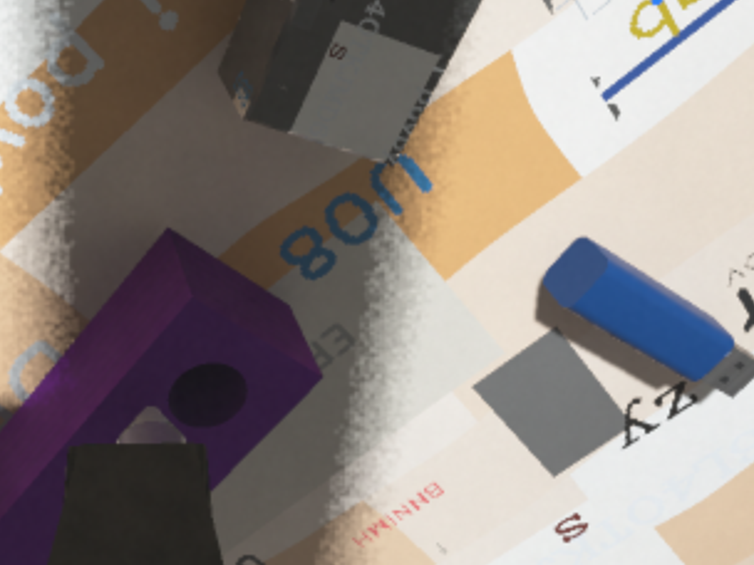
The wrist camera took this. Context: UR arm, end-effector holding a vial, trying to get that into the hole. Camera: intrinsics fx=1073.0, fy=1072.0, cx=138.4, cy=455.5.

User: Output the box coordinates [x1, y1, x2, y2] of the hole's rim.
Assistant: [168, 363, 247, 427]
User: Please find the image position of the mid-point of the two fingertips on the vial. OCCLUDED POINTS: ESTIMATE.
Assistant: [138, 511]
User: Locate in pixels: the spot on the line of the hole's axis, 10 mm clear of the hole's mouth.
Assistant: [220, 435]
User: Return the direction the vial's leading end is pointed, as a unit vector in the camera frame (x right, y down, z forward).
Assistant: [0.00, -0.61, 0.80]
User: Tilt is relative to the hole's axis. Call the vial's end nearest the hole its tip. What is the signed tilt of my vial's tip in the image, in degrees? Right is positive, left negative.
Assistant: 7°
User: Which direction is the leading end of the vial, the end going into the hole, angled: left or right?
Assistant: right
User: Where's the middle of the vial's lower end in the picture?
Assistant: [150, 413]
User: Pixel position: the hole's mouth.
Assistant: [207, 396]
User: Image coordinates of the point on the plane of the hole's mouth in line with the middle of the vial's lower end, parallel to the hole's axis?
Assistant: [148, 403]
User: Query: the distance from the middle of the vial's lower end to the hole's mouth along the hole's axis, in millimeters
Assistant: 2 mm
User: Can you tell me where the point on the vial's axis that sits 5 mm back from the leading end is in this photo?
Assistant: [151, 432]
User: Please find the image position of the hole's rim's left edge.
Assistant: [169, 407]
